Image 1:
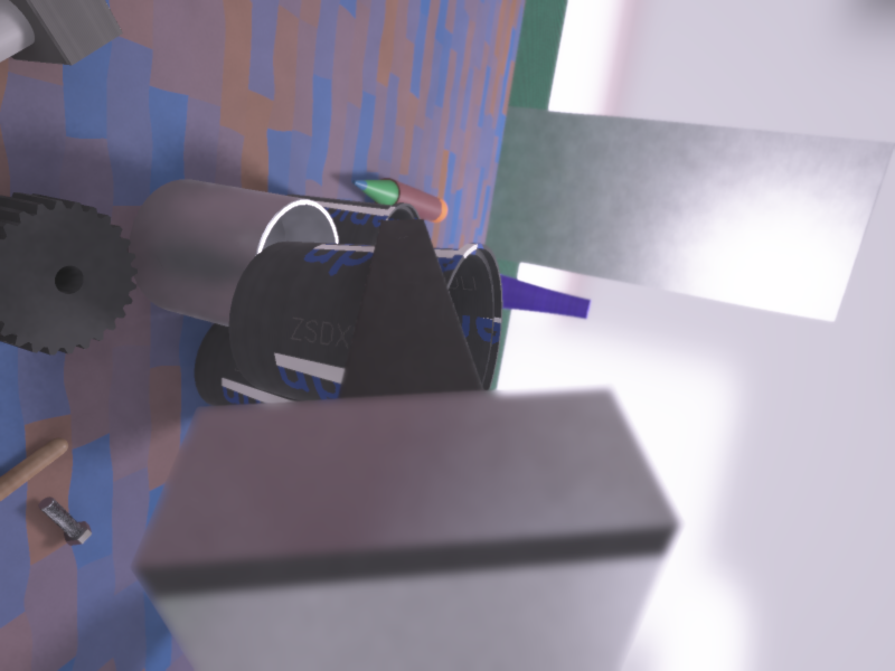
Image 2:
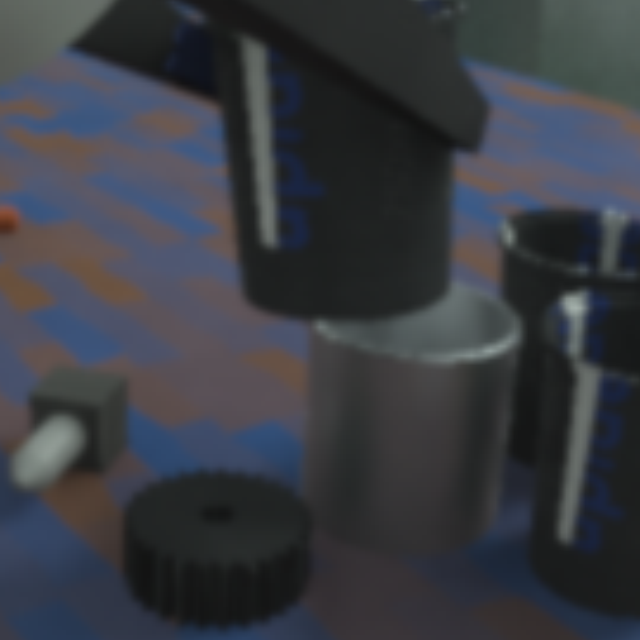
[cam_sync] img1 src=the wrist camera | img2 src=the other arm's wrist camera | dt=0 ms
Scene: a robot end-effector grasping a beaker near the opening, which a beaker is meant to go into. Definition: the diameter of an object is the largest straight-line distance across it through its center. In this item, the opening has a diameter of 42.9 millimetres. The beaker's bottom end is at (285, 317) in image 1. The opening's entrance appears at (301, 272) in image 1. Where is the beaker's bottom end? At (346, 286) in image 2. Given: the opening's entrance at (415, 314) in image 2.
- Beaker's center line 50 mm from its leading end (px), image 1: (456, 345)

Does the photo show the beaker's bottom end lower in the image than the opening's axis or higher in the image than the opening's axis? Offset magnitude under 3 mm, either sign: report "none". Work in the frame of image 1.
Lower

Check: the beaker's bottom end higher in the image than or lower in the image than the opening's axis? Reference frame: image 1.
Lower
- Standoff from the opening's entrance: 1.4 cm
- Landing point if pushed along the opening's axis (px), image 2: (342, 351)
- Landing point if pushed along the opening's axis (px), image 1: (244, 306)

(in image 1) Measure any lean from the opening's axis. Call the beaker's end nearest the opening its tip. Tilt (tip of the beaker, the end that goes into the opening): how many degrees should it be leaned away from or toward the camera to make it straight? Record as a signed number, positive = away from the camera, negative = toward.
-3.6°
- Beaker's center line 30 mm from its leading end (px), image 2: (339, 134)
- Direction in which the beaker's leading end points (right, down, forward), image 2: [0.08, 0.91, 0.41]

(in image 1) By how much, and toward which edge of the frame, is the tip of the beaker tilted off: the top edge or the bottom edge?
4.1° toward the bottom edge
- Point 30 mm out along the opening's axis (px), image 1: (385, 290)

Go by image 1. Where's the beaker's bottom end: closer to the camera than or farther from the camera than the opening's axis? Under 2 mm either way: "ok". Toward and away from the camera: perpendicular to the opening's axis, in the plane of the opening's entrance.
Closer

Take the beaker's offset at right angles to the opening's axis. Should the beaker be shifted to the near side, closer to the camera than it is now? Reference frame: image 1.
No
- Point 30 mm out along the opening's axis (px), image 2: (425, 178)
